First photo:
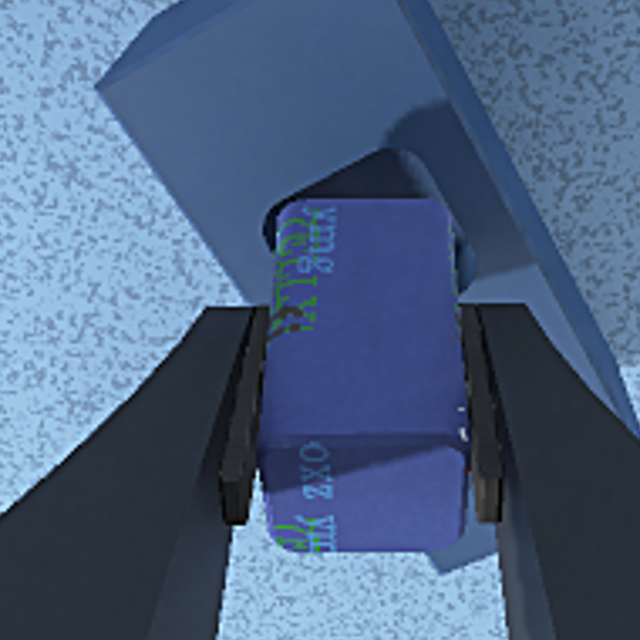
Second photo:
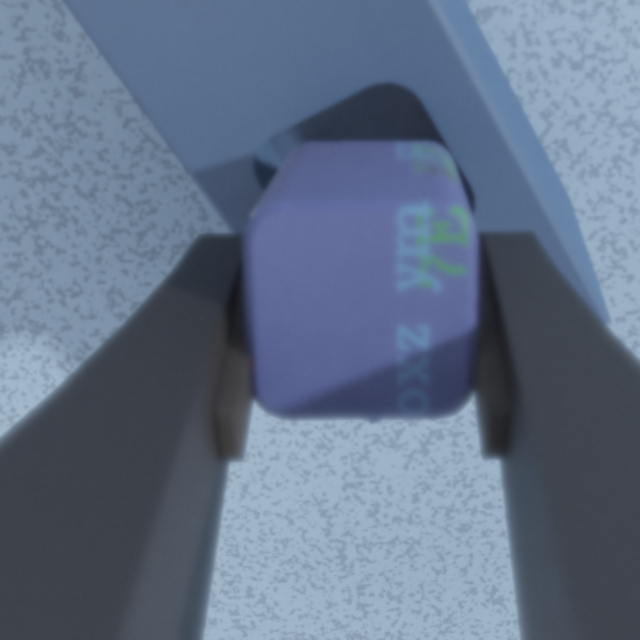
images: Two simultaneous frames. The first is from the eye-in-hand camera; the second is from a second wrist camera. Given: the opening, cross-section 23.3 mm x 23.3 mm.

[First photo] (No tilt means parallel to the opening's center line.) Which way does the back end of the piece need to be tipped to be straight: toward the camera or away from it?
The back end needs to be tipped toward the camera.
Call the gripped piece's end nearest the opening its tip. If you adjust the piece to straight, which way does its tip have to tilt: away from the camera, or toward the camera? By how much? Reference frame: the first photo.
Away from the camera, 16.4 degrees
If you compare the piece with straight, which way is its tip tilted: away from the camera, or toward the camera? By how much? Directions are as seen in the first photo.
Toward the camera, 16.4 degrees
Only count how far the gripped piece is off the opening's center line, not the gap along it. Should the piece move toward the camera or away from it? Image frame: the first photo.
away
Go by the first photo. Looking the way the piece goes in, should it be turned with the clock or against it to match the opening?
Against it
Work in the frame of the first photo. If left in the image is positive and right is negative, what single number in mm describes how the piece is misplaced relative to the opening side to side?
+0.7 mm
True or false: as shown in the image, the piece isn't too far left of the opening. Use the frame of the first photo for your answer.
False
